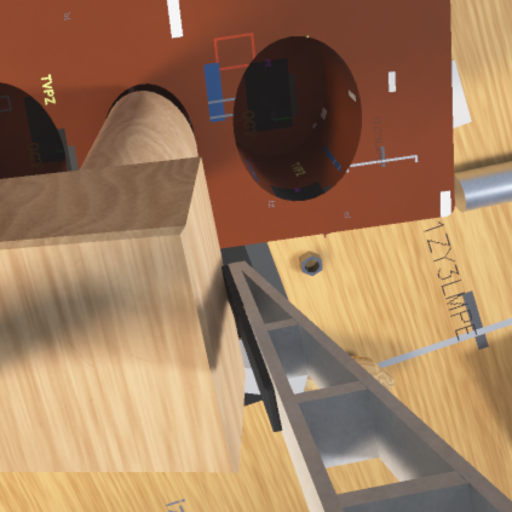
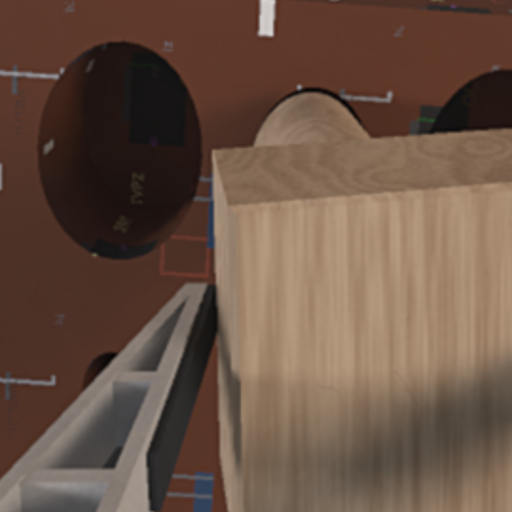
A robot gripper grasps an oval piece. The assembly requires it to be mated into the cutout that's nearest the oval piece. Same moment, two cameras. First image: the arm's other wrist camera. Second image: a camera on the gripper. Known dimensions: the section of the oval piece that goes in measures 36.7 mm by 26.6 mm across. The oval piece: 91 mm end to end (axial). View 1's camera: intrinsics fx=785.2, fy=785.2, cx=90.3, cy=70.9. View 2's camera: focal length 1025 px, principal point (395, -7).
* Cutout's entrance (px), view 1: (149, 143)
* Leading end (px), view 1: (150, 150)
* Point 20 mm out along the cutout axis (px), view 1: (155, 171)
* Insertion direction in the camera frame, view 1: [-0.01, -0.29, 0.96]
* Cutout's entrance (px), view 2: (311, 165)
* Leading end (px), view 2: (309, 172)
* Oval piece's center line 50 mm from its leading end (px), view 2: (356, 257)
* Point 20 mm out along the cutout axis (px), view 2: (304, 194)
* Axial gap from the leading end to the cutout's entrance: 5.3 mm
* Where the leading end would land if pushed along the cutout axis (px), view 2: (311, 165)
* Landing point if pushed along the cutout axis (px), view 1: (149, 143)
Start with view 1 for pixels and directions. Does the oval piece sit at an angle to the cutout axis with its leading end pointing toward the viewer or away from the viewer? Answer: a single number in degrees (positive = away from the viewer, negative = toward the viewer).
0
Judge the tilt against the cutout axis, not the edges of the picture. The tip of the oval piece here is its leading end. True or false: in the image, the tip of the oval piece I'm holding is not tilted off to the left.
True
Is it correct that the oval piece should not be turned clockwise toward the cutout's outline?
No
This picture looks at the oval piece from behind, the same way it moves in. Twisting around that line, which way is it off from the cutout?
Counterclockwise.
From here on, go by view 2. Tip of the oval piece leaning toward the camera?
No
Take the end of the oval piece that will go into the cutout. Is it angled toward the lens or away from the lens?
Away from the lens
